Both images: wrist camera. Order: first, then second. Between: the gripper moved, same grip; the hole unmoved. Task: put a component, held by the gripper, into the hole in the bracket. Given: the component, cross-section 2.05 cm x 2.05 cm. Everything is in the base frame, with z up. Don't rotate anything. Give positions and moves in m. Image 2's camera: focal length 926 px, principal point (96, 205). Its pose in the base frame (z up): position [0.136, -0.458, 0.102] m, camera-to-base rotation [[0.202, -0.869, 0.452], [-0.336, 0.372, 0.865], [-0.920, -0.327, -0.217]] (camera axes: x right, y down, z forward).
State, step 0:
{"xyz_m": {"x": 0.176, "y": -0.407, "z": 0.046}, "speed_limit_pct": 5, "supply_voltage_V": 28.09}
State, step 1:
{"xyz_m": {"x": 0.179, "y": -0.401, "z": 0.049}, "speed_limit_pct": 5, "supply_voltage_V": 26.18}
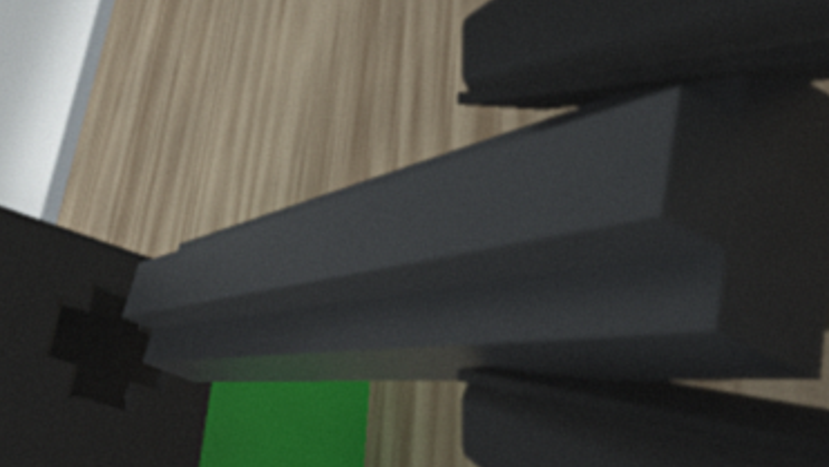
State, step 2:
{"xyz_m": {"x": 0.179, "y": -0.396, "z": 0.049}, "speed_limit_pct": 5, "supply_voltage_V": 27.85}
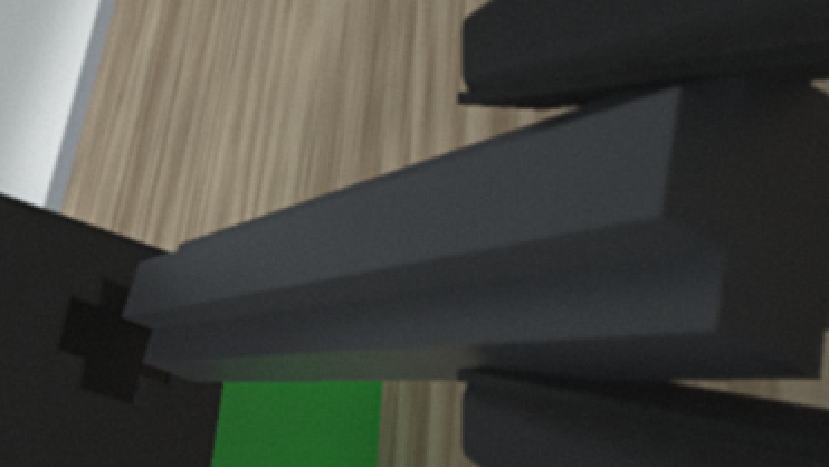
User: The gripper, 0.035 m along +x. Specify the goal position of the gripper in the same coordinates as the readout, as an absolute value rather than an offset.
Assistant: {"x": 0.214, "y": -0.396, "z": 0.049}
